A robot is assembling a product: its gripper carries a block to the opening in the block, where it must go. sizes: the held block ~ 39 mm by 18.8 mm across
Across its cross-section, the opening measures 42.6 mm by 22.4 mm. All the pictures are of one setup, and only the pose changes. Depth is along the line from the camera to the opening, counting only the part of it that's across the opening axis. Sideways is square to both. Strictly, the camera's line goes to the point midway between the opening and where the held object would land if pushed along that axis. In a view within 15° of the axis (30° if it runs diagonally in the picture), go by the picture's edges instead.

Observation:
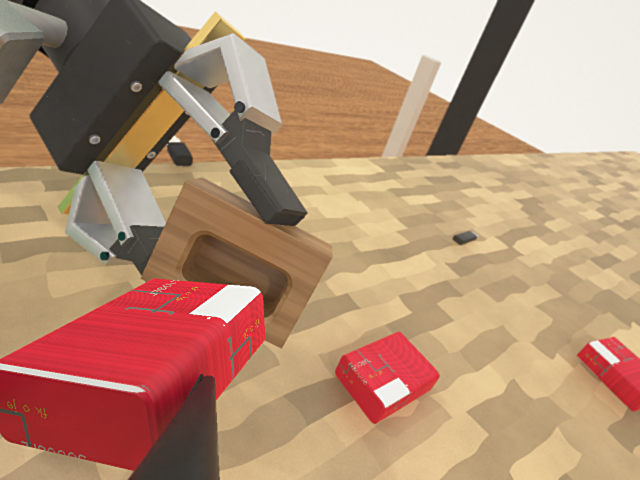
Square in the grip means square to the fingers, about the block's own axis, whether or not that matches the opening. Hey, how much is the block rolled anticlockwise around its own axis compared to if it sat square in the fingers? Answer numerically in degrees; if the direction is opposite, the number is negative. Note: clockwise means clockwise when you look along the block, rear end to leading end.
0
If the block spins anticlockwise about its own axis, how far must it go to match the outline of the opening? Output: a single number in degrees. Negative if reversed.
-29
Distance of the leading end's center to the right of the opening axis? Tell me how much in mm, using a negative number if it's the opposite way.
+1.3
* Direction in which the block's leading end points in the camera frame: [0.26, -0.25, 0.93]

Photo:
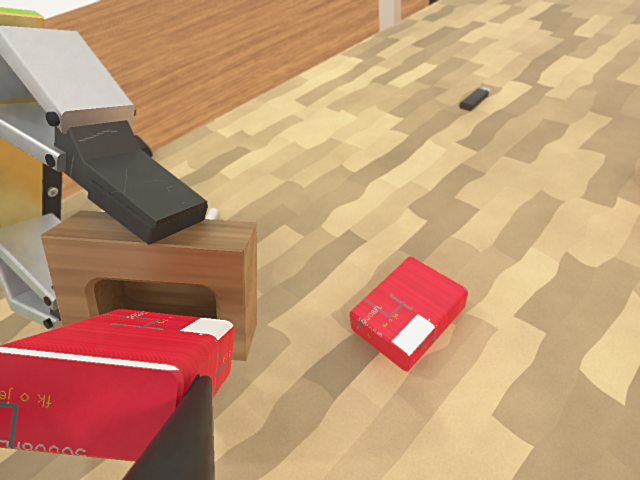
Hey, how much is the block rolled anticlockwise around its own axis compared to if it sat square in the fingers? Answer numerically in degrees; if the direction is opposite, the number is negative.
-7
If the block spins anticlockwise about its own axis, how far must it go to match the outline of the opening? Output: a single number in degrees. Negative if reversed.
+2
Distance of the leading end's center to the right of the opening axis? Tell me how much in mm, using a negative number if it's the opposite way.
+9.9
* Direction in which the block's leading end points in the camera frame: [-0.01, 0.02, 1.00]

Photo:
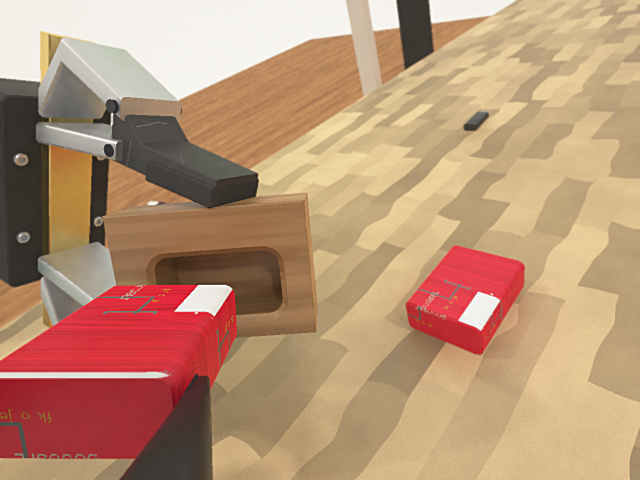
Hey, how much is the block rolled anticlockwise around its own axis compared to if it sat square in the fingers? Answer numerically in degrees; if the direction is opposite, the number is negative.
0
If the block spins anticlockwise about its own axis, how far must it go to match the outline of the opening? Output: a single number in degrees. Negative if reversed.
+4
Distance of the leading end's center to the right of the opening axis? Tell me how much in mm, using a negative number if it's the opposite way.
-10.8
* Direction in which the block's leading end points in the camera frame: [0.01, -0.22, 0.97]

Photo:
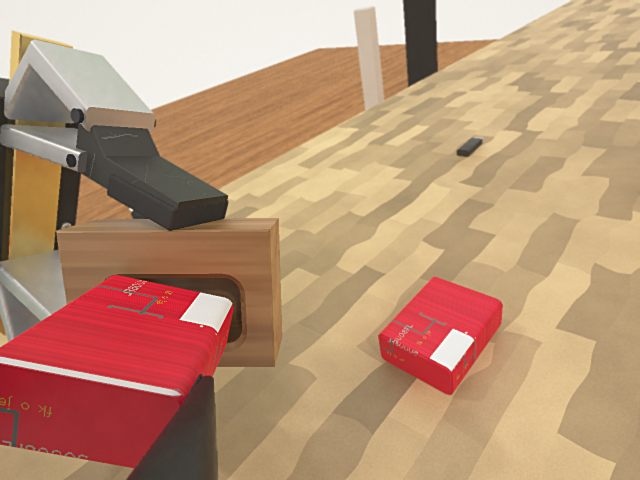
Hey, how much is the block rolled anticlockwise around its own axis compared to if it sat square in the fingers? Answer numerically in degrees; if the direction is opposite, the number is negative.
-14
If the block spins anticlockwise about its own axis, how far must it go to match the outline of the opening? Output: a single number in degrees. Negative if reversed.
+14
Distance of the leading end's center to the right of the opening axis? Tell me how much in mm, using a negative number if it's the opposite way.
-0.5
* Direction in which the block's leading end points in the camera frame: [-0.02, -0.22, 0.98]

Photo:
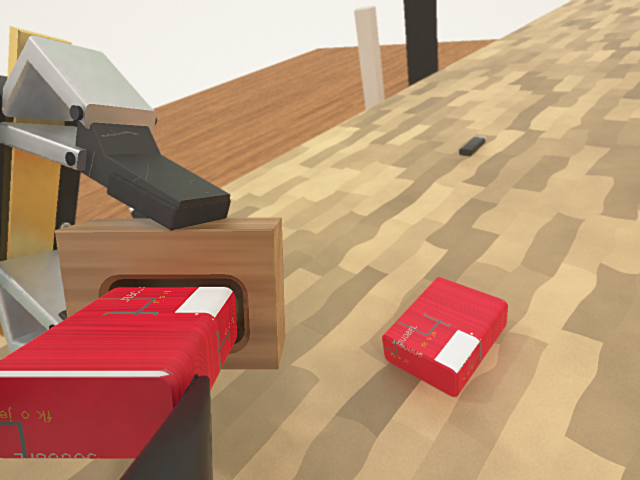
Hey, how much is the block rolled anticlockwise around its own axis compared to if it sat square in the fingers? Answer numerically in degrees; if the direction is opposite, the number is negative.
0
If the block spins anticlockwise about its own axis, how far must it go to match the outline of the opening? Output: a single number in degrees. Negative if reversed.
0
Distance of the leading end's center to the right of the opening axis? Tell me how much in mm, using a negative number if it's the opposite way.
0.0
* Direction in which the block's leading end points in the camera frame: [0.02, -0.20, 0.98]

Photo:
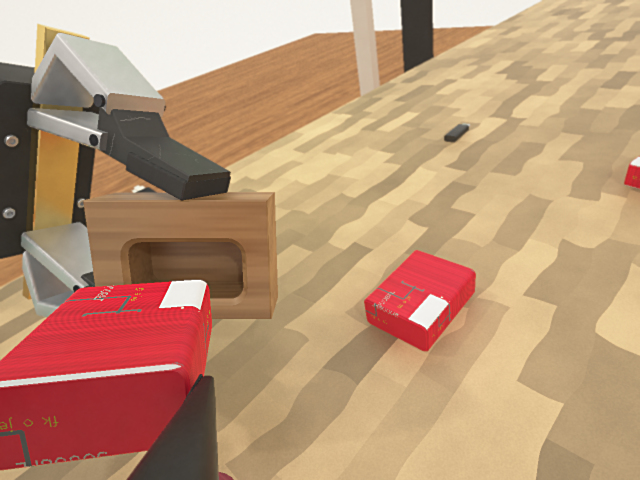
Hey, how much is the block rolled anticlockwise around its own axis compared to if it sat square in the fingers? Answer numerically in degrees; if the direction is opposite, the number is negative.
0
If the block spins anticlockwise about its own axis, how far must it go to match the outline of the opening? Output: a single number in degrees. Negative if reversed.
0
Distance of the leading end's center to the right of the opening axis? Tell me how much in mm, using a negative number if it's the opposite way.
-3.3
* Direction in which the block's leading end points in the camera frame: [-0.18, -0.24, 0.95]

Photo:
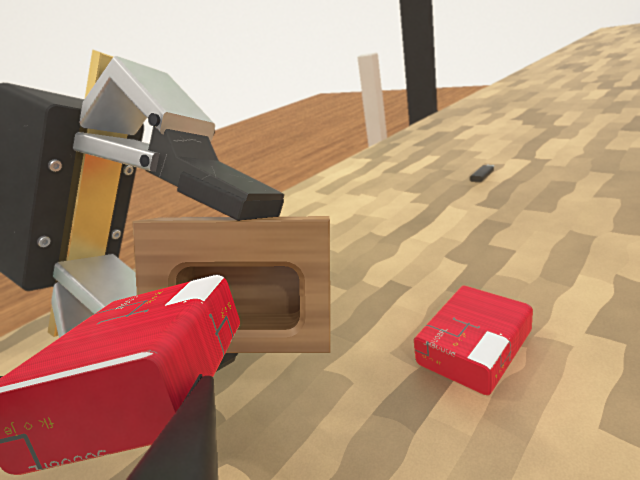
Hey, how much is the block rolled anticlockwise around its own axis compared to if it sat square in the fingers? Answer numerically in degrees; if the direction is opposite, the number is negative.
+14
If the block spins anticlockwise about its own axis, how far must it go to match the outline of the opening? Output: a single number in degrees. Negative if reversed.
-14
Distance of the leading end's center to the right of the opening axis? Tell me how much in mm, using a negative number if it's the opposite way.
-16.9
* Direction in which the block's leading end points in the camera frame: [0.02, -0.20, 0.98]

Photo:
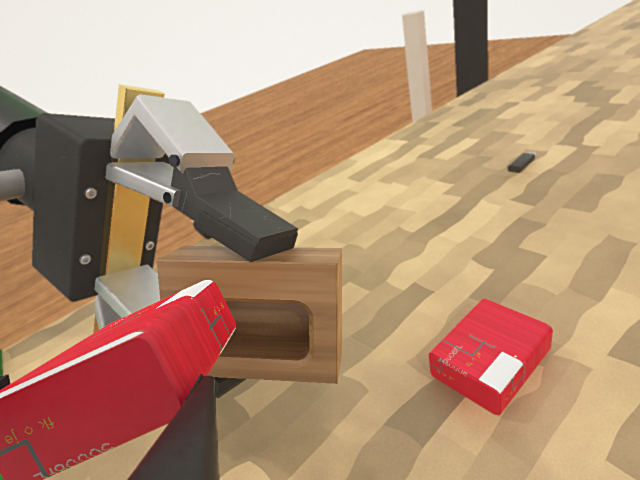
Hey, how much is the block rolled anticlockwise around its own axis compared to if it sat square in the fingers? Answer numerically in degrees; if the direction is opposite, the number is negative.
+24
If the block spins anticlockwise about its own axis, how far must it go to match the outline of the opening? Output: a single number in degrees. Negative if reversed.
-24
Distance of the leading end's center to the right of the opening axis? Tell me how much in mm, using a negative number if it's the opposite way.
-18.9
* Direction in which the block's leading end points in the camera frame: [-0.01, -0.10, 0.99]
